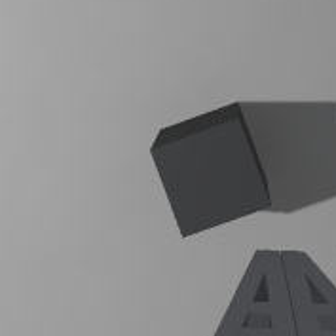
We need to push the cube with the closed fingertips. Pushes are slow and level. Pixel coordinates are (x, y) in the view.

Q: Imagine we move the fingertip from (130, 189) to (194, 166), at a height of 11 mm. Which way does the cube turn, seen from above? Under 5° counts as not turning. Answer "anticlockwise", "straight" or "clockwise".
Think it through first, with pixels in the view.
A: In the view, it goes mostly right.
The center of mass is at (212, 165). Projected to the push's height, it's at (212, 159).
The push's line passes through the center of mass.
Pushing right, through the center of mass, slides it with almost no turn.
Answer: straight
